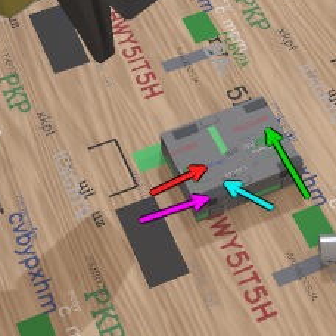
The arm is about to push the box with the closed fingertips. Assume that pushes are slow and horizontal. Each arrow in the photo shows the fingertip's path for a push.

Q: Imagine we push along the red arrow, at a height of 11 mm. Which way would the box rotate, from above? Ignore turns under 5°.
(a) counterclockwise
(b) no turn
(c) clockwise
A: b
